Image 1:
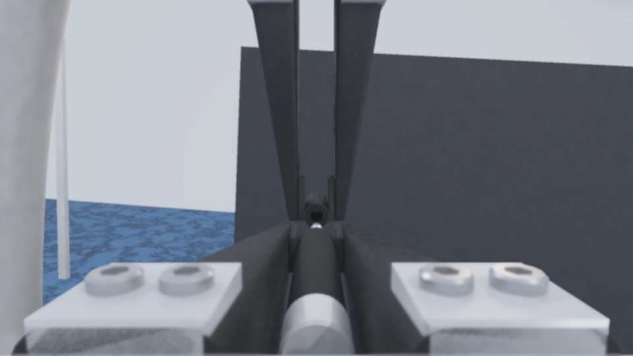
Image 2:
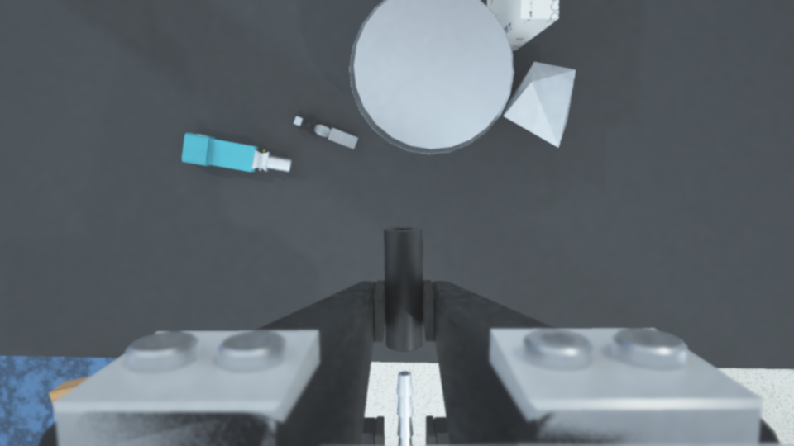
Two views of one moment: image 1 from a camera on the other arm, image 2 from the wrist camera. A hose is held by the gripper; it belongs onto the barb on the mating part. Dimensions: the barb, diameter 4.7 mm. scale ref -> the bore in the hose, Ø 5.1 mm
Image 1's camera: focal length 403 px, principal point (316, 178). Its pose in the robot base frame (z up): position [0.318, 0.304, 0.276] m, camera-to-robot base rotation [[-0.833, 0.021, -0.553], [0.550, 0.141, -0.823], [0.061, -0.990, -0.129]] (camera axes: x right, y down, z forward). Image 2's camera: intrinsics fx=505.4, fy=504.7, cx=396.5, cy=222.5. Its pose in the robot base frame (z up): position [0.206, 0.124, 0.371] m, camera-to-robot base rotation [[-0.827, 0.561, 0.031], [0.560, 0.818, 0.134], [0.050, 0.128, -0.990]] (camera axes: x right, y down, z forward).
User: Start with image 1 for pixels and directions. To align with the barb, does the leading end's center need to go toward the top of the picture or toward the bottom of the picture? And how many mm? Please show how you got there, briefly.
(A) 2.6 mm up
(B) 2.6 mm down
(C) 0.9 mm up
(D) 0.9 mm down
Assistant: Leading end at (316, 215), barb at (316, 227)
Gap along the axis ≈ 9.2 mm
Pushed straight on, it lands at (316, 220)
Its miss has a component of 6.6 px toward the top of the picture
Scale that way ≈ 2.54 px/mm
Offset = 6.6 / 2.54 = 2.6 mm
So: B
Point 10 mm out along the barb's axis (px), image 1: (316, 221)
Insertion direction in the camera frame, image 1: [0.00, 0.11, -0.99]
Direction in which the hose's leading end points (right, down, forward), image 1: [0.00, 0.11, -0.99]
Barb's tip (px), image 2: (404, 373)
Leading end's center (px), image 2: (404, 345)
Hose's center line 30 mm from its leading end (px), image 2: (403, 236)
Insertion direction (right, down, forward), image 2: [0.01, 0.99, 0.11]
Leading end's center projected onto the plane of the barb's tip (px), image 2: (404, 377)
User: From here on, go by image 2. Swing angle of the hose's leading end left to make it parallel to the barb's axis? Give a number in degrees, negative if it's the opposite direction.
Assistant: 0
